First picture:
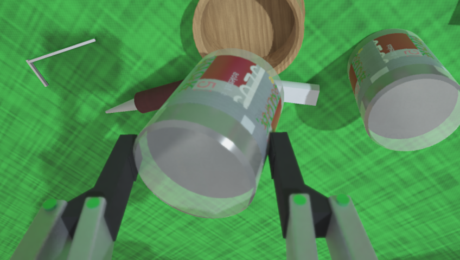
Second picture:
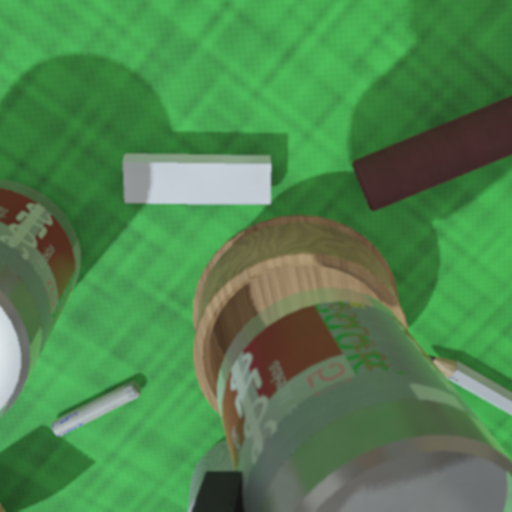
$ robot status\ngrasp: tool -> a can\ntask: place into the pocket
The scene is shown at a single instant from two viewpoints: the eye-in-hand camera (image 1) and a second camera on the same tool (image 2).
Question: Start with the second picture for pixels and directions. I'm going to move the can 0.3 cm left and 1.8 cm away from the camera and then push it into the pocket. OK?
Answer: No. Tilt the can's tail end 9° left, pivoting on its leading end. Then make that move, and guide it straight in.
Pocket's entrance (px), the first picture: (247, 33)
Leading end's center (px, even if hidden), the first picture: (237, 91)
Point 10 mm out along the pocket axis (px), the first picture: (245, 39)
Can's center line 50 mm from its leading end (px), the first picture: (208, 144)
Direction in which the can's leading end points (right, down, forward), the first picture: [0.29, -0.58, 0.76]
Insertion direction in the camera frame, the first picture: [0.13, -0.60, 0.79]
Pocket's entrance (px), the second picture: (303, 353)
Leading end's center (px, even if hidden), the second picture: (316, 377)
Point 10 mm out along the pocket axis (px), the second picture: (305, 368)
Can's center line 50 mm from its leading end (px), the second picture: (374, 492)
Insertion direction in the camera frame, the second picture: [-0.12, -0.32, 0.94]
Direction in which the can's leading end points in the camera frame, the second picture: [-0.28, -0.31, 0.91]
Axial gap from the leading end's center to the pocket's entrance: 4.6 cm
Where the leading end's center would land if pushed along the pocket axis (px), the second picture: (304, 305)
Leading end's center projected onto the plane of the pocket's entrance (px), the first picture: (244, 58)

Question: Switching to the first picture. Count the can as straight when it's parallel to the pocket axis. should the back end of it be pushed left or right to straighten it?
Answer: right

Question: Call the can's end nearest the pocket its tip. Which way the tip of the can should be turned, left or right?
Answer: It should be turned to the left.
